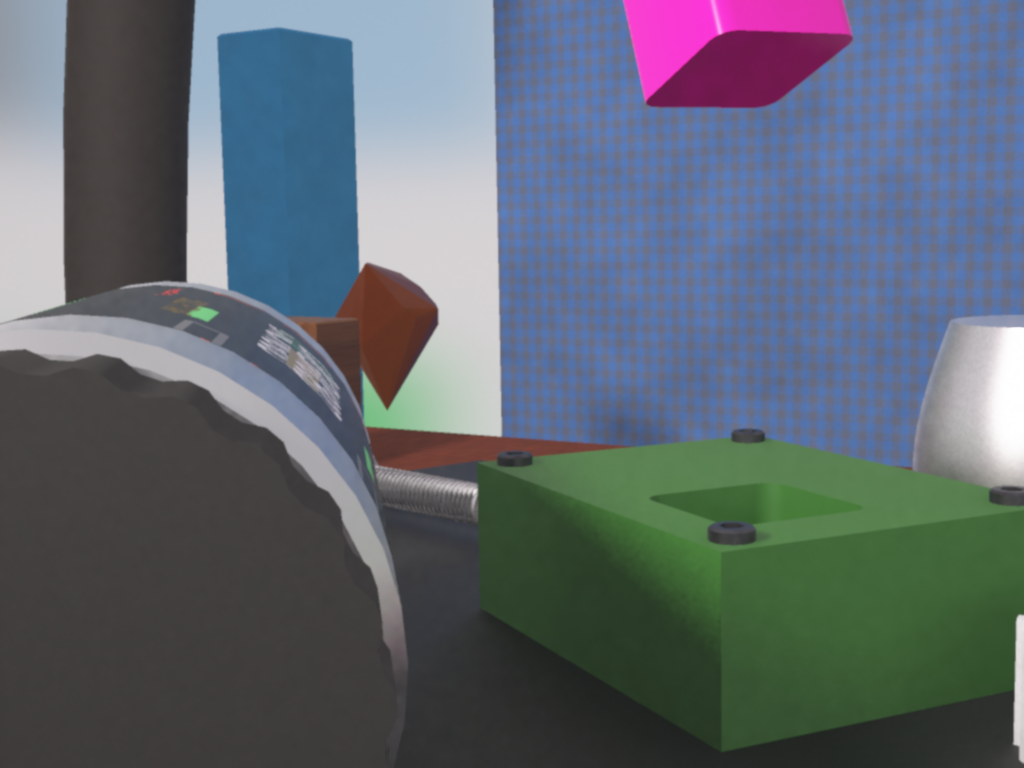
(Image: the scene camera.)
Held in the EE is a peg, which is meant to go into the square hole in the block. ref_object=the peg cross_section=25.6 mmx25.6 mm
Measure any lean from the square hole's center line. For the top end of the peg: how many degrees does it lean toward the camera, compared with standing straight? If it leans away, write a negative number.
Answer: -17°

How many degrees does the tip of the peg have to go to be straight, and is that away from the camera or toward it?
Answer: 17°, away from the camera

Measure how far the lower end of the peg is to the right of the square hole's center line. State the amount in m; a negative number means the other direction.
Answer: -0.0011

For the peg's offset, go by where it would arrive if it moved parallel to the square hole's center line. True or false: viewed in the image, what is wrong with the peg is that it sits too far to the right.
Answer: False

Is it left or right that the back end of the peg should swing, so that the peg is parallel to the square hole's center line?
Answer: right

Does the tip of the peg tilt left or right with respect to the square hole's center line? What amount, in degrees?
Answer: right, 12°

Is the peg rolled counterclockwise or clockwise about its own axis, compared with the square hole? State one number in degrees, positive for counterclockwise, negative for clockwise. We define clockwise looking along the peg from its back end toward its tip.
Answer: 0
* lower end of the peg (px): (747, 71)
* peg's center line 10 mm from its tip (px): (733, 14)
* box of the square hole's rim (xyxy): [640, 481, 872, 527]
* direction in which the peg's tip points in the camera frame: [0.18, 0.96, -0.21]
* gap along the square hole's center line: 0.0687 m
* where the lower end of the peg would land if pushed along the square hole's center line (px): (746, 501)
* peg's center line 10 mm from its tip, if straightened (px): (747, 6)
